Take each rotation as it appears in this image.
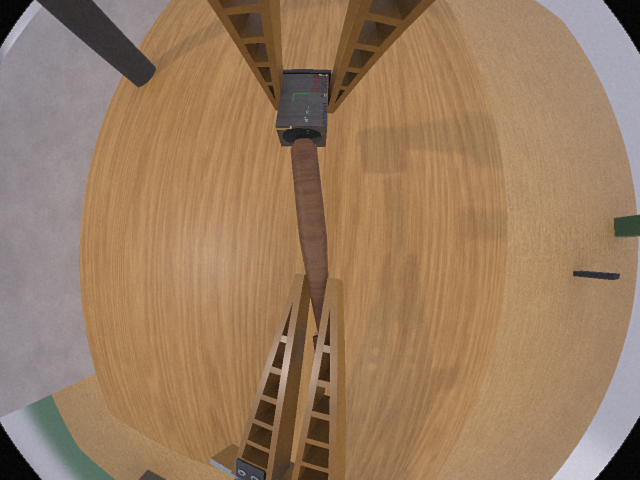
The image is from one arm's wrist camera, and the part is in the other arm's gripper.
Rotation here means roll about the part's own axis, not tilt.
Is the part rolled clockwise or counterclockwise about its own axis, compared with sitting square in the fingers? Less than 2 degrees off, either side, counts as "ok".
clockwise
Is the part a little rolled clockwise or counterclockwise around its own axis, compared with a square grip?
clockwise
